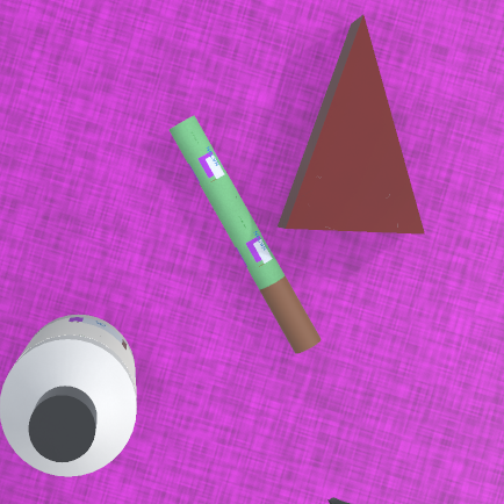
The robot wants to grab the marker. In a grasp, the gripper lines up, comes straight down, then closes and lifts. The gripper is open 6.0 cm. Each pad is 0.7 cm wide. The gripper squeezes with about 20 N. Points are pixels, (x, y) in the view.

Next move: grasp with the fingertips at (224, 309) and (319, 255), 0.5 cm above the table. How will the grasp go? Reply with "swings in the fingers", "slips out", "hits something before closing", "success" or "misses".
success
